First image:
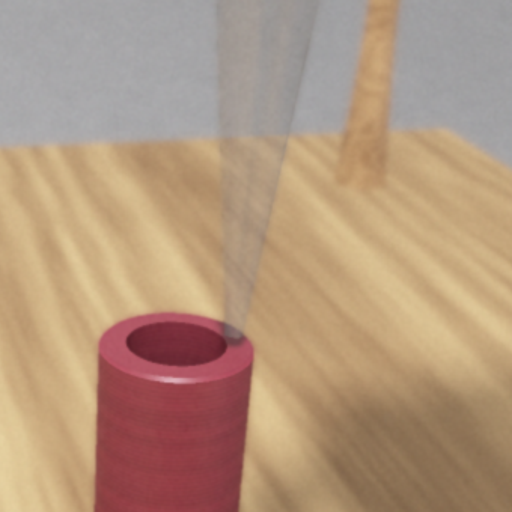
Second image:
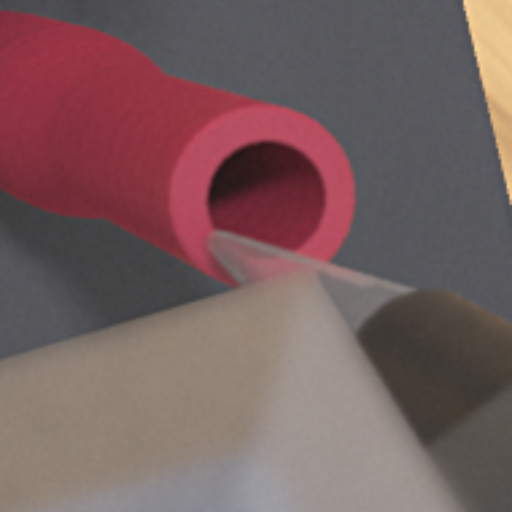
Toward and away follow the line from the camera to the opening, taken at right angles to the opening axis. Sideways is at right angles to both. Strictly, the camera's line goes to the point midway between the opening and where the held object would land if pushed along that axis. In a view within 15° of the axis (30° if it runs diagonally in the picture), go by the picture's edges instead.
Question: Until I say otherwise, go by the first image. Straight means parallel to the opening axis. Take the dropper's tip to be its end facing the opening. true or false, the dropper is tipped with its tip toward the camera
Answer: true
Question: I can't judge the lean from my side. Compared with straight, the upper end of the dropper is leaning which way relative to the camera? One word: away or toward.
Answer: away
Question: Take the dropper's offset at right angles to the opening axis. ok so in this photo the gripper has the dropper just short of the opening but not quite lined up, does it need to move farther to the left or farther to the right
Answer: farther to the left
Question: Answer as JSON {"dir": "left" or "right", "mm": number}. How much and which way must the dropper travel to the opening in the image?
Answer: {"dir": "left", "mm": 6.2}
